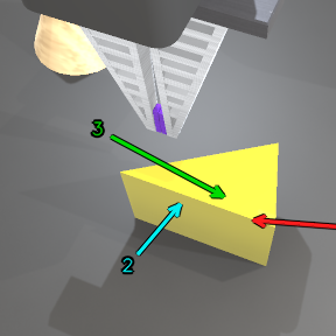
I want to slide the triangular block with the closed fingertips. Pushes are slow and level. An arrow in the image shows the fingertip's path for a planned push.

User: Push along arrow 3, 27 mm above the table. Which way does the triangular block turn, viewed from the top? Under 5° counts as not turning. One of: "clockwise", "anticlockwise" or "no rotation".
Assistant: anticlockwise
